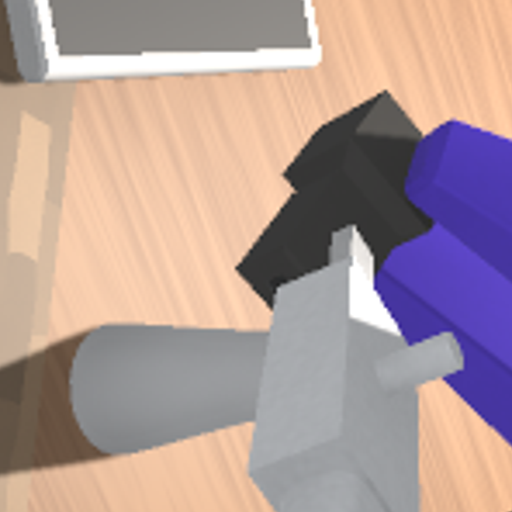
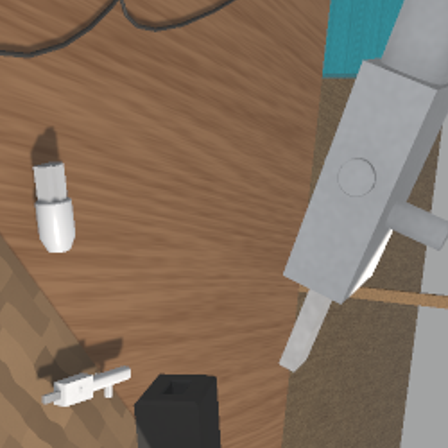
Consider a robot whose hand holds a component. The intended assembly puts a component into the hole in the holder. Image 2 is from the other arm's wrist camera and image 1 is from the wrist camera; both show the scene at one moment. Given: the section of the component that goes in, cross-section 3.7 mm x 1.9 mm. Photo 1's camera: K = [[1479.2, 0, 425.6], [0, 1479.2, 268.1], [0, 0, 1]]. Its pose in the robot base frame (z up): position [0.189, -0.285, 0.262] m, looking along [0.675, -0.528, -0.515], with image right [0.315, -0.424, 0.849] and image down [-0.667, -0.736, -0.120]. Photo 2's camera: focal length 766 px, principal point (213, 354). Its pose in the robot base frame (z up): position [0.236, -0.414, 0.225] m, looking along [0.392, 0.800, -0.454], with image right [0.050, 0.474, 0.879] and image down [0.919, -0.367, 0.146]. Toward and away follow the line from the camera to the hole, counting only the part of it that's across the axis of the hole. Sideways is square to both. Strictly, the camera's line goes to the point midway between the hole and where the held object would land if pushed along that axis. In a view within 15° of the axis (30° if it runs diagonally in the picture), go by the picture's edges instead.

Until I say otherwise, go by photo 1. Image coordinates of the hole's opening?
(289, 295)

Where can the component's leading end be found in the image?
(353, 245)

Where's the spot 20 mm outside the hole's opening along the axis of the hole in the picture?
(176, 455)

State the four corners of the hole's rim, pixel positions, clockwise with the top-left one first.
(267, 283), (282, 276), (311, 308), (295, 315)

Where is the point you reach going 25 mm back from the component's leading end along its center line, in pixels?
(339, 446)

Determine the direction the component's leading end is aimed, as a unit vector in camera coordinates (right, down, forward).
[0.00, -0.55, 0.83]

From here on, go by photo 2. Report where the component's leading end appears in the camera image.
(292, 362)

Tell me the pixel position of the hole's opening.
(176, 387)

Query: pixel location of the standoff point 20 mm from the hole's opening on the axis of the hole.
(161, 203)

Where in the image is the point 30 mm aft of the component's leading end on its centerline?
(408, 88)

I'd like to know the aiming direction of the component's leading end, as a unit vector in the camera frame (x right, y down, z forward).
[-0.29, 0.81, 0.51]

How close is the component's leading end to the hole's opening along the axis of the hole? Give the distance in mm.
2.2 mm

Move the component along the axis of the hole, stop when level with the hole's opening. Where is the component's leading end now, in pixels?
(293, 381)

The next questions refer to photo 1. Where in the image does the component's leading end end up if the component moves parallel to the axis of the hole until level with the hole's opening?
(364, 229)

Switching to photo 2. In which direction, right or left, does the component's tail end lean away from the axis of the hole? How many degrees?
right, 20°

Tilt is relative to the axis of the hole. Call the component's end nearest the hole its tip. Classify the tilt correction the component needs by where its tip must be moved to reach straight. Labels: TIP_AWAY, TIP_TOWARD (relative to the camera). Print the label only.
TIP_TOWARD

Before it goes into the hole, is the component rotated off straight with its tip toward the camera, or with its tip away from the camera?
It's rotated with its tip away from the camera.

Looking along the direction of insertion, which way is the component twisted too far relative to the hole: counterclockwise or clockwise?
clockwise

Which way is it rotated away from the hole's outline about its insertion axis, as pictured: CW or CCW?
CW

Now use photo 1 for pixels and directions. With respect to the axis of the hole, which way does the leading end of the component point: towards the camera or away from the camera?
away

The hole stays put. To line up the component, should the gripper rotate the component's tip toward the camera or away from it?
Rotate the tip 19° toward the camera.
